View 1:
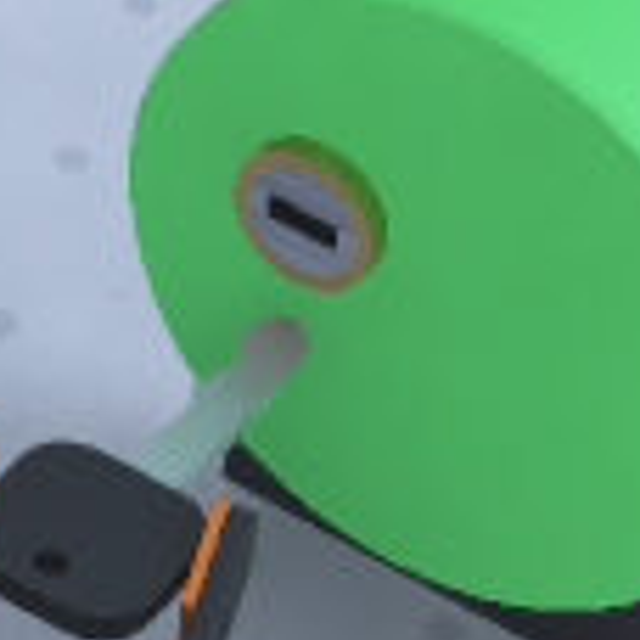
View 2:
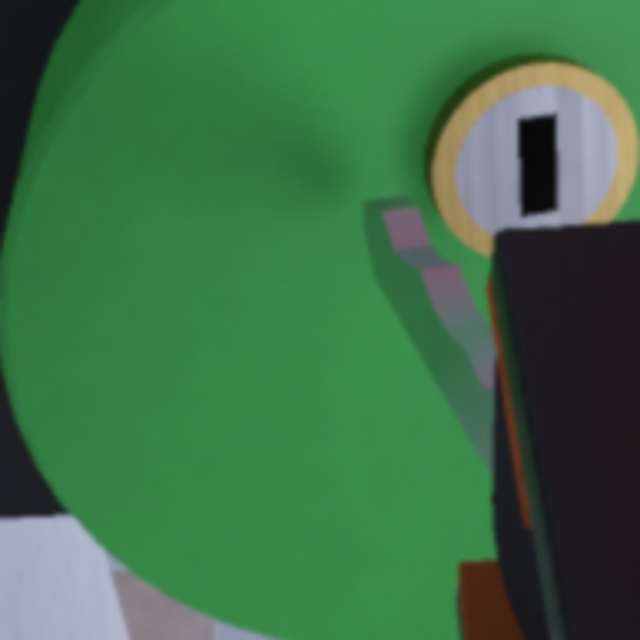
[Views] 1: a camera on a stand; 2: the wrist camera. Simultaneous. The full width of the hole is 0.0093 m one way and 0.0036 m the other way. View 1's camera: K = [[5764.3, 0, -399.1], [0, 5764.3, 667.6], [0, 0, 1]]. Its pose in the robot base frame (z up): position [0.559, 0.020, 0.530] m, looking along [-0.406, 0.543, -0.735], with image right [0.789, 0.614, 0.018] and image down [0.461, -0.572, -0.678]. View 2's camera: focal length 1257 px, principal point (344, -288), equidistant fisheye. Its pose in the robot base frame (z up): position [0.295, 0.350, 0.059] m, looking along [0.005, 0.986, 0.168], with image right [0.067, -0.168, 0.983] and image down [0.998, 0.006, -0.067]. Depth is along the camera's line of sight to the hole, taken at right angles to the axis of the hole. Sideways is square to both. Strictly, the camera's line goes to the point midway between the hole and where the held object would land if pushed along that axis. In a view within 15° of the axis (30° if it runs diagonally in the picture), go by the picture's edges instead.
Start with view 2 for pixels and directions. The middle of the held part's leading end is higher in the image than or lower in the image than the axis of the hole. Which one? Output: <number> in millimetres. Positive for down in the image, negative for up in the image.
2

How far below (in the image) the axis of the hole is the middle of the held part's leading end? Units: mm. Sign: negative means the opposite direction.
2

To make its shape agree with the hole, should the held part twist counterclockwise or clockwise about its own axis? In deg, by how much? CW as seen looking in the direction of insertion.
Counterclockwise, 2°

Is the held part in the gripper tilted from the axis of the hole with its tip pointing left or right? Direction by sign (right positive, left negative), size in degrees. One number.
-4

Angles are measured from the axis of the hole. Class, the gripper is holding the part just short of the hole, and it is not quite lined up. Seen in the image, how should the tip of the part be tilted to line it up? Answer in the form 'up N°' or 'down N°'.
down 2°

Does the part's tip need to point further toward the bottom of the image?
Yes

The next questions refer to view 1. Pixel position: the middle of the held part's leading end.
(290, 328)

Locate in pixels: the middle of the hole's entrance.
(302, 221)

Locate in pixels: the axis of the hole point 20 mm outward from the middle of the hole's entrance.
(202, 317)

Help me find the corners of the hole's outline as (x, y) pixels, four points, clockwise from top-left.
(269, 192), (339, 227), (335, 251), (265, 215)

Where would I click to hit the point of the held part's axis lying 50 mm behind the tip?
(57, 565)

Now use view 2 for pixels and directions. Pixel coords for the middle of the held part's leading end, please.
(379, 213)

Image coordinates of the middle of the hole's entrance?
(538, 165)

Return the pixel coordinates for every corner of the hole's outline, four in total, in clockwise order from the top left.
(516, 118), (556, 112), (559, 211), (520, 217)

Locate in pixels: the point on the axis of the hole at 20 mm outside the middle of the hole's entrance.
(625, 256)

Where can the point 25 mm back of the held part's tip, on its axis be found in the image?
(478, 363)

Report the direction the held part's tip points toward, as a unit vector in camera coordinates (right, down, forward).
[-0.23, -0.03, 0.97]

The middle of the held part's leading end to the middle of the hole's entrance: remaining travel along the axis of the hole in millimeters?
2 mm

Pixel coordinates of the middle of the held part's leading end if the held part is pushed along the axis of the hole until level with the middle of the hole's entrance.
(375, 204)

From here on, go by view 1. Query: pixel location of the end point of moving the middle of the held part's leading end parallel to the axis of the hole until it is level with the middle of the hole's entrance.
(299, 319)
